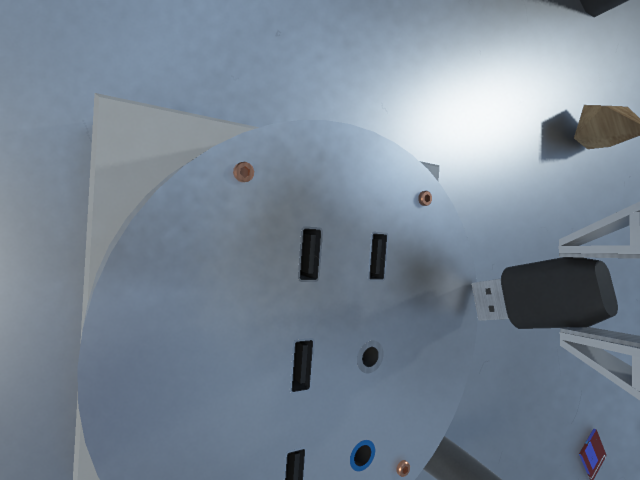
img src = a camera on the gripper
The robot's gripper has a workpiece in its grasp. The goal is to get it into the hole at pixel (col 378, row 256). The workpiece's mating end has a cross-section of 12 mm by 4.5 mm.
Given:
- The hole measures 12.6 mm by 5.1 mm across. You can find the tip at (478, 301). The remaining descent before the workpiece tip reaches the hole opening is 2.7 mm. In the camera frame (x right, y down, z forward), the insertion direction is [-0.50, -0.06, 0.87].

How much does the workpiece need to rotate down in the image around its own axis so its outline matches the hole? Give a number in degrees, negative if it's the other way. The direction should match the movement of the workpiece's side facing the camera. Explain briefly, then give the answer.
Across its tip, its midline runs from (475, 282) to (482, 320)
Matched to the hole, that would run from (475, 282) to (481, 320)
So it's rolled about 2° down in the image
Answer: -2

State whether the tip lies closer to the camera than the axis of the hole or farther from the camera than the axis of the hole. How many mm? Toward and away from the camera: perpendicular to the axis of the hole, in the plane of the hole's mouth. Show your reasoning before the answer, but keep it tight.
Tip at (478, 301), hole at (378, 256)
Gap along the axis ≈ 2.7 mm
Pushed straight in, it lands at (471, 299)
Its miss has a component of 99.1 px farther from the camera
Scale that way ≈ 2.38 px/mm
Offset = 99.1 / 2.38 = 41.6 mm
Answer: Farther, 41.6 mm

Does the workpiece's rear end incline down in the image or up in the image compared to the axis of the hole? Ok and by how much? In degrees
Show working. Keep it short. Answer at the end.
Tip at (478, 301)
30 mm back along its center line: (578, 290)
If it were straight, that would be at (580, 325)
The difference has a component of 33.1 px up in the image
At about 3.93 px/mm, that's 33.1 / 3.93 = 8.4 mm
Its rear end leans asin(8.4 / 30) = 16° that way, so its tip points down in the image
Answer: Up, 16°

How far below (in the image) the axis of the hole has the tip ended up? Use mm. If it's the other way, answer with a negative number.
6.9

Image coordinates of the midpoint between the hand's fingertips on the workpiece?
(568, 291)

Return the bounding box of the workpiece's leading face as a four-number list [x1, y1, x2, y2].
[470, 282, 486, 320]

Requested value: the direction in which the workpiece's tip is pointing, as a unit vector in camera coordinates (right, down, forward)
[-0.50, 0.22, 0.84]
